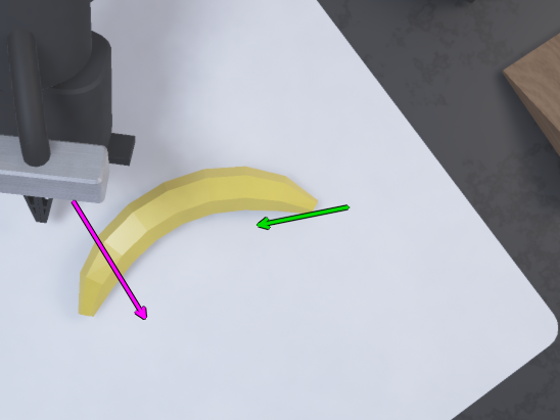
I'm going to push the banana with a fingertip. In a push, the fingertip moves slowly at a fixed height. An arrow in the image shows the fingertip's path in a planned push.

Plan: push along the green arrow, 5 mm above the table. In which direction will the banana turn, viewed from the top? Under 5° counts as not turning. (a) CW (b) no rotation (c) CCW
b
